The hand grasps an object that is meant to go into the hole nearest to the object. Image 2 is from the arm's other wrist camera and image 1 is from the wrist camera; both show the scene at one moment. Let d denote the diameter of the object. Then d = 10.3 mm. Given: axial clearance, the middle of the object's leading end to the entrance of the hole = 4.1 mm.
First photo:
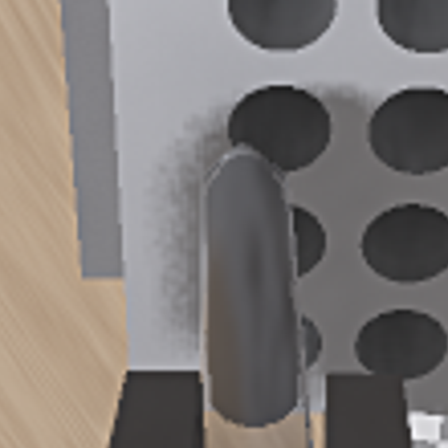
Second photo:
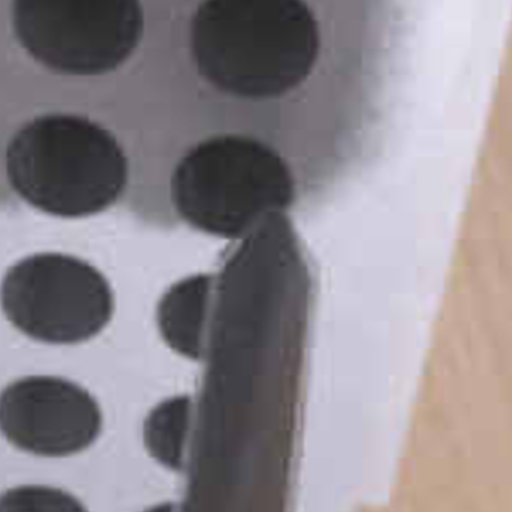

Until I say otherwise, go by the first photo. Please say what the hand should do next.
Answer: Tilt the object's rear end 2° left and 4° away from the camera, pivoting on its tip. Move the object 4 mm right. Then slide it straight in.
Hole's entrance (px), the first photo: (279, 129)
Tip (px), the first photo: (242, 153)
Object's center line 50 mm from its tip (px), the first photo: (256, 425)
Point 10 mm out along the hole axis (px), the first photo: (279, 178)
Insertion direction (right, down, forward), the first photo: [0.02, -0.68, 0.74]
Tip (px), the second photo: (274, 214)
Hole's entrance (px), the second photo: (232, 188)
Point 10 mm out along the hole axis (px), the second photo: (227, 249)
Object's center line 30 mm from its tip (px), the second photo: (245, 432)
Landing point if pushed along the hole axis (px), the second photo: (275, 189)
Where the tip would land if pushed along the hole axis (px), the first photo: (243, 133)
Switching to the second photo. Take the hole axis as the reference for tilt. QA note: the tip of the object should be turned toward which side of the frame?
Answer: Left
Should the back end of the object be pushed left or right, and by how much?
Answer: Right, 3°
